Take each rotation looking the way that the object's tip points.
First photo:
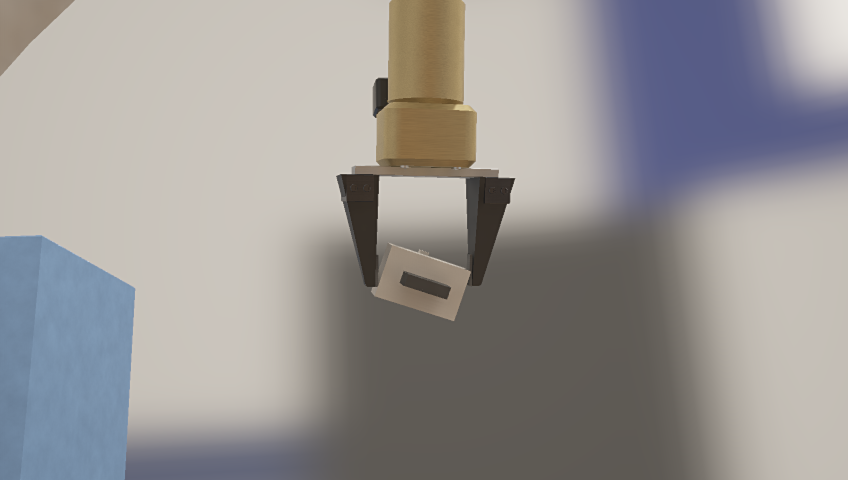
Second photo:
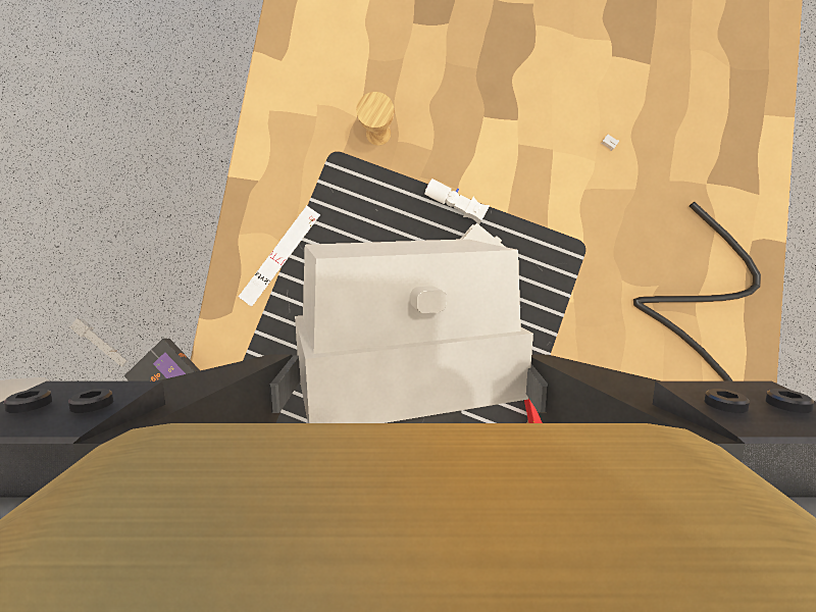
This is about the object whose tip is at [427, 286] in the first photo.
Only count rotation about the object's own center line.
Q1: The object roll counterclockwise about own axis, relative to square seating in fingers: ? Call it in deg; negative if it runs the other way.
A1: 18.0
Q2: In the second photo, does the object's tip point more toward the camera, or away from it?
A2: Away
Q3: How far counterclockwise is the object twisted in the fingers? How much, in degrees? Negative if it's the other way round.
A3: 18.0
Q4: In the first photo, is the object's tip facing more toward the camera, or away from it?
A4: Toward
